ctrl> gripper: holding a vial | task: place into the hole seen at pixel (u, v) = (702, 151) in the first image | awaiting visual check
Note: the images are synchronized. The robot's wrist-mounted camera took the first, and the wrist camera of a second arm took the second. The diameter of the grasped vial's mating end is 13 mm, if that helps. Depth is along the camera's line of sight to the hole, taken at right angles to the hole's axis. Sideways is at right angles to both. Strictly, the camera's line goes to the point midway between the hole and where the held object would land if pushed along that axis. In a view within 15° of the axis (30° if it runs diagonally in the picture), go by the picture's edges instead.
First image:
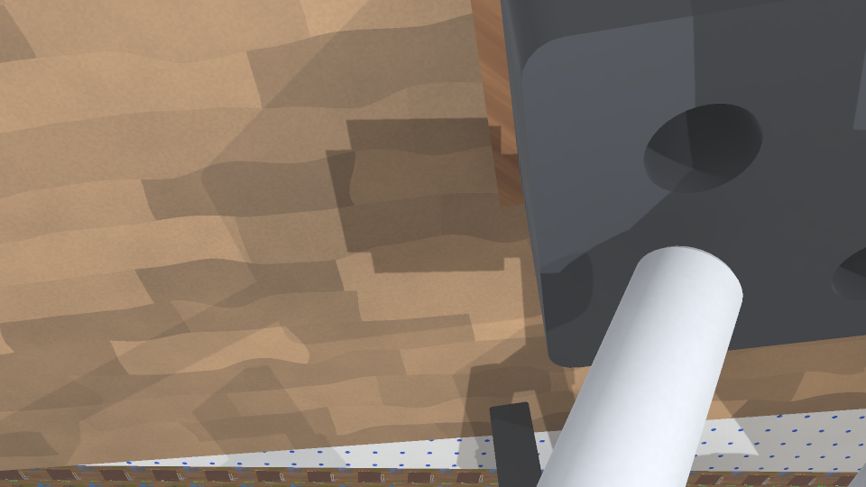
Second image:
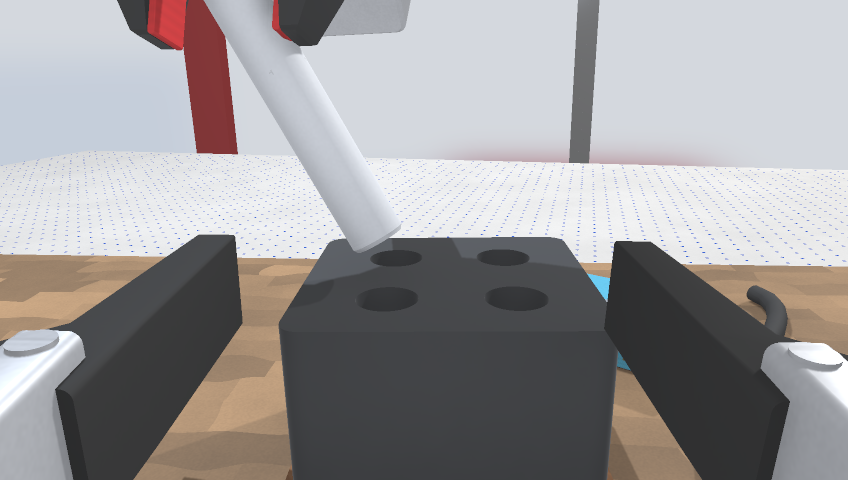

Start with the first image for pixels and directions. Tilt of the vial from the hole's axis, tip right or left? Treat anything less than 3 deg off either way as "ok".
right
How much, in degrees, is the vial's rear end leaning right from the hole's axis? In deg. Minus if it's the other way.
-25
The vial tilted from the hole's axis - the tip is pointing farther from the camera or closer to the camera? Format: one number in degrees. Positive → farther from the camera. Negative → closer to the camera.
+15
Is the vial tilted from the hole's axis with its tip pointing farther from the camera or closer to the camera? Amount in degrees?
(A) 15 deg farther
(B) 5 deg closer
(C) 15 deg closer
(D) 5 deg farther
A
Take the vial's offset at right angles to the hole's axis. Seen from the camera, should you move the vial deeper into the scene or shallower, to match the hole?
Shallower
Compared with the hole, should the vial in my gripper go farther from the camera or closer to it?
It should go closer to the camera.
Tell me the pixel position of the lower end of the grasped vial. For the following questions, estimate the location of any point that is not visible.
(688, 281)
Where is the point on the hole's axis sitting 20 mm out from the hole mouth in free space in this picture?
(757, 280)
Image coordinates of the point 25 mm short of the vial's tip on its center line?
(626, 445)
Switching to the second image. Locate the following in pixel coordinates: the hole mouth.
(396, 257)
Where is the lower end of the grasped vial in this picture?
(379, 240)
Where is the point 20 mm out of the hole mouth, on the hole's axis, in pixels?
(393, 182)
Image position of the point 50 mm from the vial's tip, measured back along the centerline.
(265, 47)
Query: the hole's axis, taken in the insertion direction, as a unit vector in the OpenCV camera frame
[0.02, 0.96, 0.29]
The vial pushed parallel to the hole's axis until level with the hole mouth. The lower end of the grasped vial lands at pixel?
(380, 275)
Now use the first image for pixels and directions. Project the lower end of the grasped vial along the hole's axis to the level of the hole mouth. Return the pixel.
(671, 230)
